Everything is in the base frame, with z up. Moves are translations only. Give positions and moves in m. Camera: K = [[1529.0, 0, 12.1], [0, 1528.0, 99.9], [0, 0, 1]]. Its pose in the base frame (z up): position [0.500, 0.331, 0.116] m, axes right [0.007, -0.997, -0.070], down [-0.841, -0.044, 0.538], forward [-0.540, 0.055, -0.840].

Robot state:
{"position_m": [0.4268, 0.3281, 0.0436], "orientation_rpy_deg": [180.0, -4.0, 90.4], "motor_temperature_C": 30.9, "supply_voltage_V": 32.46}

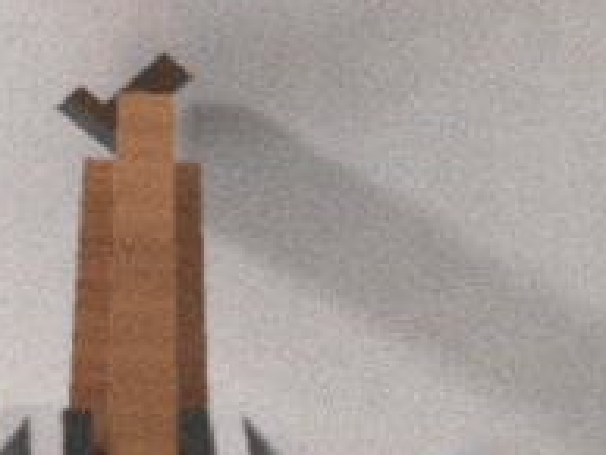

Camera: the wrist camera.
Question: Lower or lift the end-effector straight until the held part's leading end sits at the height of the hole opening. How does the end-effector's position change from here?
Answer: [0.0000, 0.0000, -0.0038]
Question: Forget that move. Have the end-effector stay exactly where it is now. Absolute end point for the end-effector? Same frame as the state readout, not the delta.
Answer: [0.4268, 0.3281, 0.0436]
